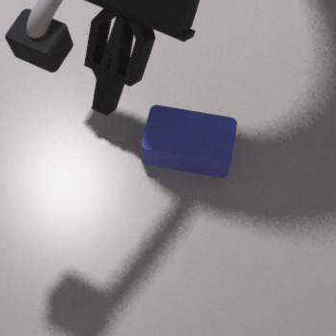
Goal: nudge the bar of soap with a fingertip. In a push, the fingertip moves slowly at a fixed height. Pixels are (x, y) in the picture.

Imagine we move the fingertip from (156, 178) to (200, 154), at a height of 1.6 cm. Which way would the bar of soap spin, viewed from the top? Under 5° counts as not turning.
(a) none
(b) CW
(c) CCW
c
